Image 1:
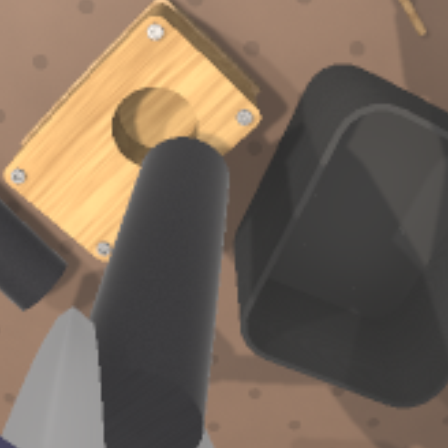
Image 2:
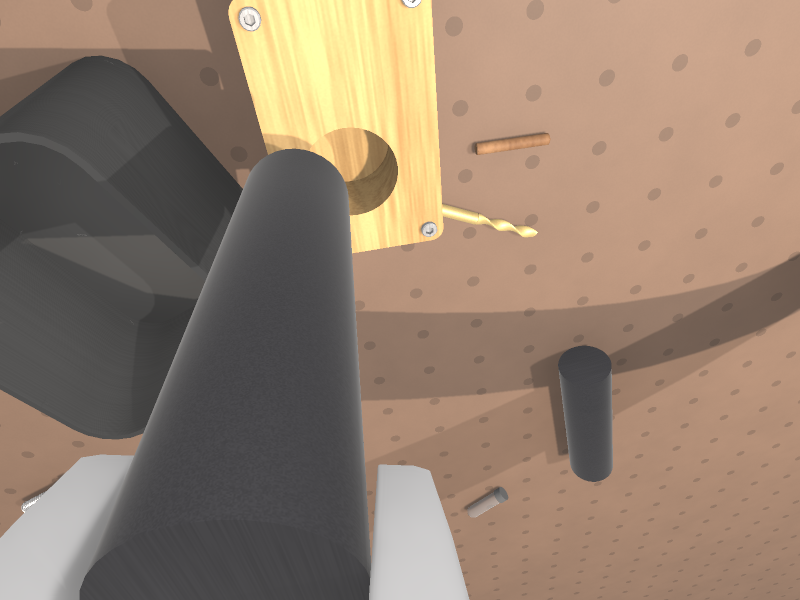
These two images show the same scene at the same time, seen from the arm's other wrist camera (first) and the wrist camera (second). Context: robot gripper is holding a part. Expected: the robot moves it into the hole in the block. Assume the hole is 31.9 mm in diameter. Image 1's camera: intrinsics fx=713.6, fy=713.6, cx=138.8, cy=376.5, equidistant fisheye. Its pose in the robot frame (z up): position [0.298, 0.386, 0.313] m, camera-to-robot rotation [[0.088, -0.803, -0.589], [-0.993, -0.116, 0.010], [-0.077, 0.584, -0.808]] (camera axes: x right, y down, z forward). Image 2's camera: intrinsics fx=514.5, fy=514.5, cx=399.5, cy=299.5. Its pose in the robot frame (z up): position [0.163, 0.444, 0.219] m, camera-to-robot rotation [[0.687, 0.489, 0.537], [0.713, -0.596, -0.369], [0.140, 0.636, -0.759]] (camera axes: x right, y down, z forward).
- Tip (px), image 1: (184, 177)
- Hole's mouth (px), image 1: (154, 128)
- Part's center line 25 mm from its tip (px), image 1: (177, 211)
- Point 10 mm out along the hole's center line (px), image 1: (153, 136)
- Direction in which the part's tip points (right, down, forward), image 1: [0.15, -0.66, 0.74]
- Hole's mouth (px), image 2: (351, 174)
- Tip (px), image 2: (297, 199)
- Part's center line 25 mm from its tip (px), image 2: (291, 234)
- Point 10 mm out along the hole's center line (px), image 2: (353, 187)
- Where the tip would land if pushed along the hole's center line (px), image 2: (297, 176)
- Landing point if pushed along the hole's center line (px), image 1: (185, 163)
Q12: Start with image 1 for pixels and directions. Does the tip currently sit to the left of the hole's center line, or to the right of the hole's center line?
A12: Right
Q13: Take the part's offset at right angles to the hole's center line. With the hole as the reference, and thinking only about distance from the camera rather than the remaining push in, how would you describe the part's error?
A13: Further from the camera than the target
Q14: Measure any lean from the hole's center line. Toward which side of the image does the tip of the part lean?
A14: Right
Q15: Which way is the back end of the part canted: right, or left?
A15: It's canted left.
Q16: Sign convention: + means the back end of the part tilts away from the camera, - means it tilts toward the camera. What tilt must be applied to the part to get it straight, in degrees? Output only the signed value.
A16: -6.3
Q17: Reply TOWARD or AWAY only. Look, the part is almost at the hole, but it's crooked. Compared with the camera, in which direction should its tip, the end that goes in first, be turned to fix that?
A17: AWAY
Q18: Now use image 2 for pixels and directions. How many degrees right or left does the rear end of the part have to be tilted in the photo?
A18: 2.1° right.
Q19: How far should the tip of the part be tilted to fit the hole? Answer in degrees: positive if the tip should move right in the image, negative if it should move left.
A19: -2.1°
